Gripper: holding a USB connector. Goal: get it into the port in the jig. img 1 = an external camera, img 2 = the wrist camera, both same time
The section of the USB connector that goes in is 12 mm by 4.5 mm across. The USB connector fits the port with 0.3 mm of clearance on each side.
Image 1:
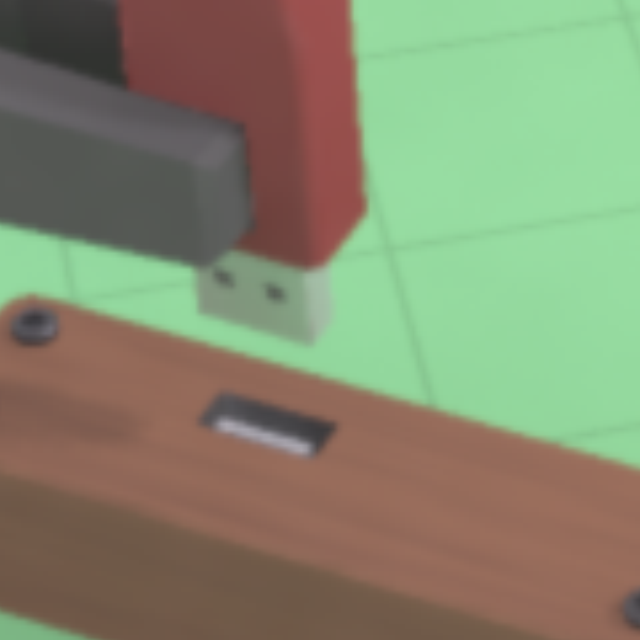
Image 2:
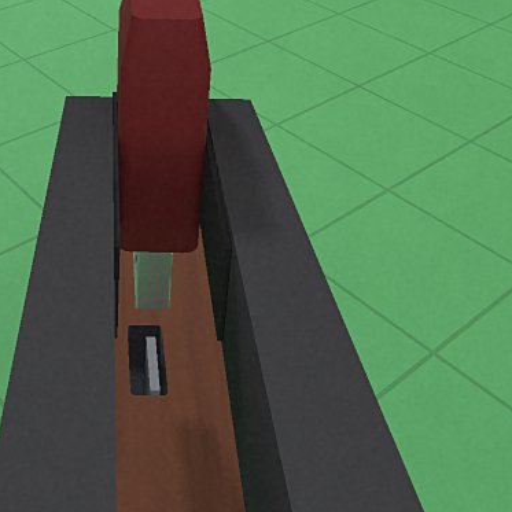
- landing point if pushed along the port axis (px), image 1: (276, 427)
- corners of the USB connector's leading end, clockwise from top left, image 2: (133, 248), (164, 249), (169, 311), (135, 310)
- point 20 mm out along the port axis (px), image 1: (251, 263)
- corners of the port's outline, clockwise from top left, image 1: (220, 389), (340, 424), (314, 459), (194, 424)
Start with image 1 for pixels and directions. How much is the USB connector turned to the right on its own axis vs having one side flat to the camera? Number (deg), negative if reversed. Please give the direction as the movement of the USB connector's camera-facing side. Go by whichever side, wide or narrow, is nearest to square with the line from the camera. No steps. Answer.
-33
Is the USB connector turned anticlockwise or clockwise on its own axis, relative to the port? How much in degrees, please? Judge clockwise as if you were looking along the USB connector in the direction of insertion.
1 degree clockwise
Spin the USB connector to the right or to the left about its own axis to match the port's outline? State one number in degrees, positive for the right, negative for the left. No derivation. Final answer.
1
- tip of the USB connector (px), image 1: (266, 317)
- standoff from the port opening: 1.38 cm
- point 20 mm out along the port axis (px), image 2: (152, 247)
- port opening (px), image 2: (146, 358)
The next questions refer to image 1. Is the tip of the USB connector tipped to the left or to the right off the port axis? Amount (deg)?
0 degrees
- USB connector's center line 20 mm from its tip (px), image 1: (249, 149)
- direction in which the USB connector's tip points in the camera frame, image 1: [-0.02, 0.80, 0.61]
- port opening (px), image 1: (267, 424)
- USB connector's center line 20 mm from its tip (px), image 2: (156, 157)
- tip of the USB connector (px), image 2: (150, 278)
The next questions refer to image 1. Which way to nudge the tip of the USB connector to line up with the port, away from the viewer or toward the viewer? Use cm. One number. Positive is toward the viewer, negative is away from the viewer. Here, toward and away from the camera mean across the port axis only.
-0.06
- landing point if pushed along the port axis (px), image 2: (146, 353)
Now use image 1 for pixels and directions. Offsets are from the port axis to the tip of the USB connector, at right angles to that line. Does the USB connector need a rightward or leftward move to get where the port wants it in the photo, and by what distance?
Leftward, 0.8 mm
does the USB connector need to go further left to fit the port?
yes
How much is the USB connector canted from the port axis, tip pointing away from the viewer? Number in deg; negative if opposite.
0
